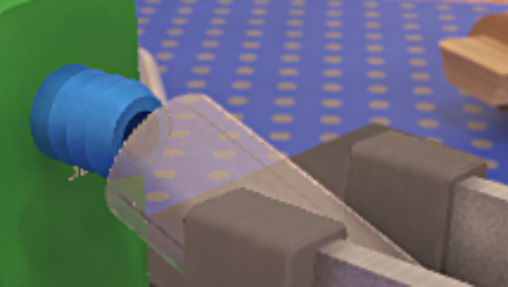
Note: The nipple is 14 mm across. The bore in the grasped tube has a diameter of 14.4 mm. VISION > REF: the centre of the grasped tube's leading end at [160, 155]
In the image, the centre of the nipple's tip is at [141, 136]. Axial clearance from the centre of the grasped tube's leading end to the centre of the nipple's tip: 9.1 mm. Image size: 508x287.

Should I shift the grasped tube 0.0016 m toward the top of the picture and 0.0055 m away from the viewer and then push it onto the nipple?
Not yet. Tilt the grasped tube's back end 18° toward the top of the picture and 11° toward the viewer, pivoting on its leading end. Then make that move, and slide it straight on.
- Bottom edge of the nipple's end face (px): [128, 174]
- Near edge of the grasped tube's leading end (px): [120, 147]
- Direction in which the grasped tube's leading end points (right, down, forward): [-0.67, -0.62, 0.41]
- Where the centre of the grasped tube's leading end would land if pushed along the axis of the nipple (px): [110, 138]
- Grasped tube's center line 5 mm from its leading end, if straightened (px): [189, 165]
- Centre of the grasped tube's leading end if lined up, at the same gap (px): [191, 152]
